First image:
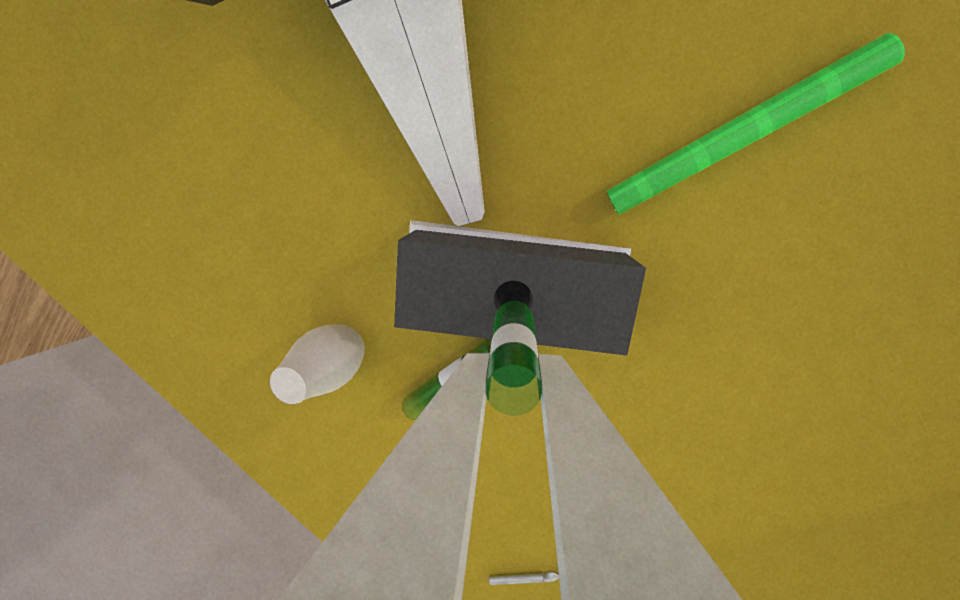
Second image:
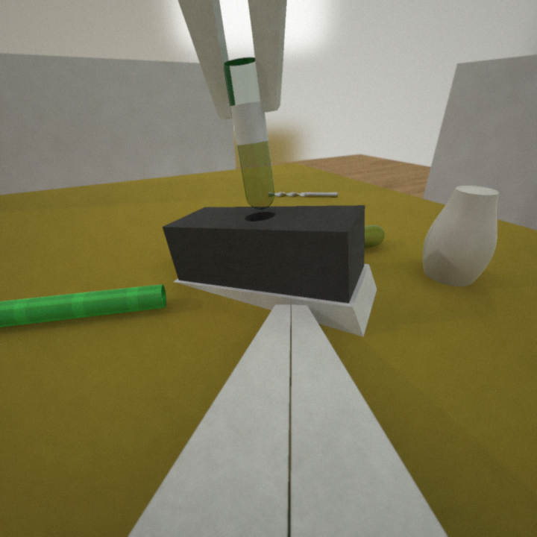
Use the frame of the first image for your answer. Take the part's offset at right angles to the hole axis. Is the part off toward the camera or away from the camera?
away from the camera

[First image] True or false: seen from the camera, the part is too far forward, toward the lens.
False
